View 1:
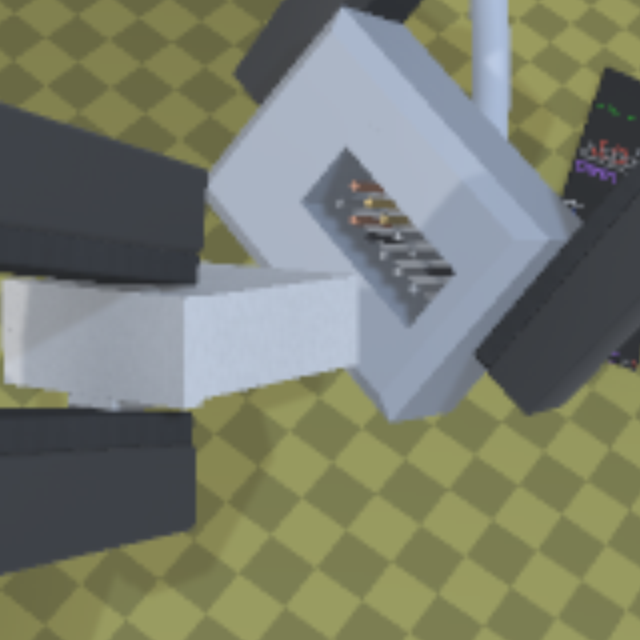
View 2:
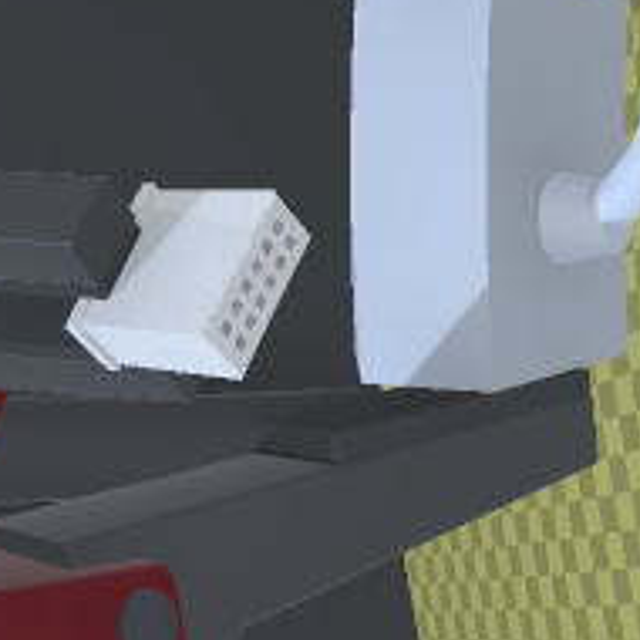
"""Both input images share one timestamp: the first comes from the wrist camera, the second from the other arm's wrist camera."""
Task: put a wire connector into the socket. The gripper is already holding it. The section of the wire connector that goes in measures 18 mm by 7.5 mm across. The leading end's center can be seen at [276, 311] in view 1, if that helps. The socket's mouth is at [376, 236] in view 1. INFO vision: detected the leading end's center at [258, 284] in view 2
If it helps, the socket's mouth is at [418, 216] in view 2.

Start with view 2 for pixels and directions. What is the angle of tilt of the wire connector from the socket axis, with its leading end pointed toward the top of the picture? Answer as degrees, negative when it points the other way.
-0.3

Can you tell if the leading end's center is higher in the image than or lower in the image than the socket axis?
Lower

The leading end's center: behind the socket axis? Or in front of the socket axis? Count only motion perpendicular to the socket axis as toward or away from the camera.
Behind

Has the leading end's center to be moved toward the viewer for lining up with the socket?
Yes

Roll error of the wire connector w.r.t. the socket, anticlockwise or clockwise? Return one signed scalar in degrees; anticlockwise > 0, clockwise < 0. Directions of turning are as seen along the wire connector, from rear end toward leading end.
40.5

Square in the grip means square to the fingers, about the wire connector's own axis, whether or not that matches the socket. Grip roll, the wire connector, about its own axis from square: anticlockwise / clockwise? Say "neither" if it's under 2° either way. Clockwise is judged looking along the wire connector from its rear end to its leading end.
Clockwise

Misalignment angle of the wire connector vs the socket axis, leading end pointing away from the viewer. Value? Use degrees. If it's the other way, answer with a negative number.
-5.7

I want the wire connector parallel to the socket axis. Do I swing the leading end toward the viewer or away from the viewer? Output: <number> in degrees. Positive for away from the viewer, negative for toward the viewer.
5.7
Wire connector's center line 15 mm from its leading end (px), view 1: [168, 329]
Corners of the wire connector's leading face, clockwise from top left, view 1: [199, 261], [360, 275], [359, 364], [198, 345]
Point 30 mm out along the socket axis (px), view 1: [208, 228]
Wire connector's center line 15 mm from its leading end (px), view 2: [173, 278]
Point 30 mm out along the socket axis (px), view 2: [198, 212]
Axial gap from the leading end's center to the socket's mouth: 23.8 mm
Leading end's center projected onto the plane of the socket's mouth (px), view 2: [436, 292]
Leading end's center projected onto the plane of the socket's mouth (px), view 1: [402, 307]

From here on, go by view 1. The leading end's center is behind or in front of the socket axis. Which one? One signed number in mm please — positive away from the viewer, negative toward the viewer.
-3.2

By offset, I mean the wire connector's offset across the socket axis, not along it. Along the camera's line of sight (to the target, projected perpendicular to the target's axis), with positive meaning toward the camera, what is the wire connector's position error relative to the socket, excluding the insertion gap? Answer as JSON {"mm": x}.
{"mm": 3.2}
